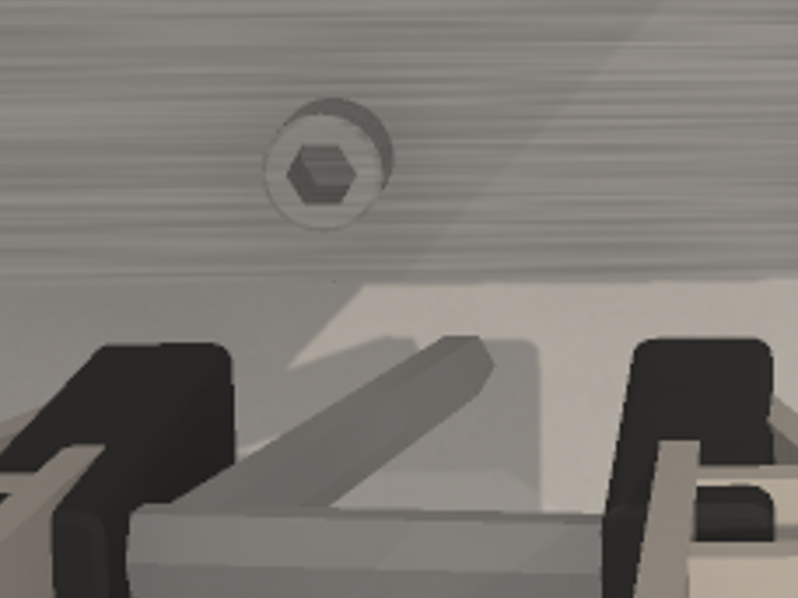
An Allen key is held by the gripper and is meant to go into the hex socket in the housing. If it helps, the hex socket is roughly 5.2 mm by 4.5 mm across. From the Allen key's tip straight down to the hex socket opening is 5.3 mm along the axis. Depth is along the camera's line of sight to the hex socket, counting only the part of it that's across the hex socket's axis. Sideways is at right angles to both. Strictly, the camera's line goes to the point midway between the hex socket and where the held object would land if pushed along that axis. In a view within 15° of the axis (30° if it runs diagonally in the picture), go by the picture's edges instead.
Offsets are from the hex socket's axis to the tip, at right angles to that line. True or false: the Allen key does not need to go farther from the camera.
True
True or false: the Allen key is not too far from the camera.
False
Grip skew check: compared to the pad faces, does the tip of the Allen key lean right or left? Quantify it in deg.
right, 6°
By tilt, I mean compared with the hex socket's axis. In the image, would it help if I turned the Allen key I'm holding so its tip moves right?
No
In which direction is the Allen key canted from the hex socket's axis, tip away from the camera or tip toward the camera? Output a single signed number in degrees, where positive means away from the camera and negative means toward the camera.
5
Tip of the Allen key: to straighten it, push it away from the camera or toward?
Toward
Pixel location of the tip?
x=463, y=364
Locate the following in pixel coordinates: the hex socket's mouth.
x=321, y=174
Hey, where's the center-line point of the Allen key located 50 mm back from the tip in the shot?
x=246, y=510
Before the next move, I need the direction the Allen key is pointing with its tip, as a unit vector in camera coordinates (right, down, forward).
[0.10, -0.02, 0.99]
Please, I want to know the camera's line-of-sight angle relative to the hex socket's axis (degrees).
17°
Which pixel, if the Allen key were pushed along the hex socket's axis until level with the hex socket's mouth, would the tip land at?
x=471, y=341
